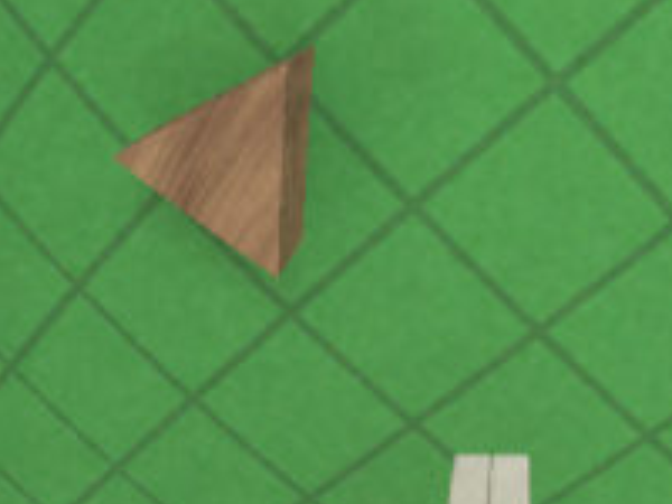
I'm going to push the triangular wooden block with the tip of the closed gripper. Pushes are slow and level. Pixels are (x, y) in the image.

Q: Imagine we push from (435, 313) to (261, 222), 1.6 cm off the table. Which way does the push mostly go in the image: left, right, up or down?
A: left

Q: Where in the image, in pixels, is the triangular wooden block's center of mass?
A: (238, 154)

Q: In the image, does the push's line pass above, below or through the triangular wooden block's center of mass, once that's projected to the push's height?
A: Below it

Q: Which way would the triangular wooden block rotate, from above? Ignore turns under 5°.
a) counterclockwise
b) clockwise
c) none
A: b
